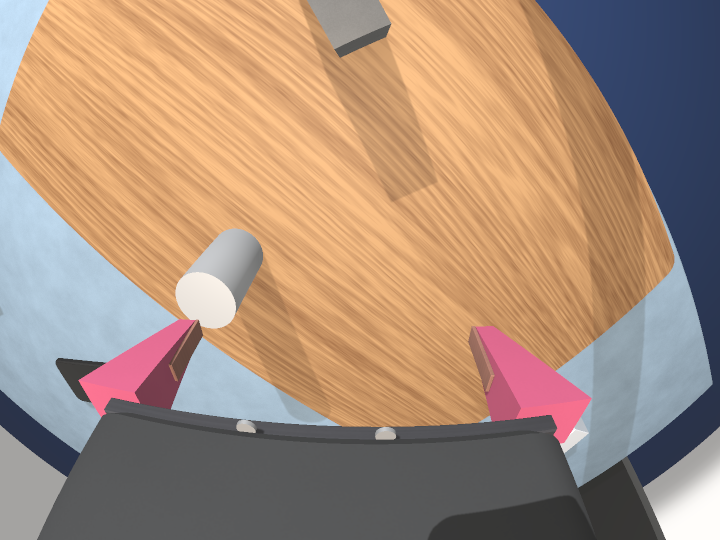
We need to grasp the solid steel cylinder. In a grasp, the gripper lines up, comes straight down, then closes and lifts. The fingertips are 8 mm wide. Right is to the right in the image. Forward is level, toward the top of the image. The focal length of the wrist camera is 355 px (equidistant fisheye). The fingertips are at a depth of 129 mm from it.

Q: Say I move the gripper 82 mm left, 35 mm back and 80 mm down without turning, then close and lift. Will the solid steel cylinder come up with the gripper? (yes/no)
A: yes
